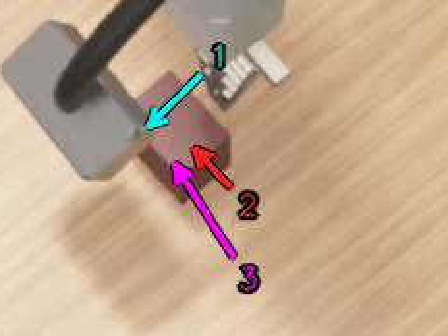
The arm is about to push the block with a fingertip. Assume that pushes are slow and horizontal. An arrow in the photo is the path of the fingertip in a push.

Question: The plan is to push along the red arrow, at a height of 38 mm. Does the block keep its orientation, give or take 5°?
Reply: Yes
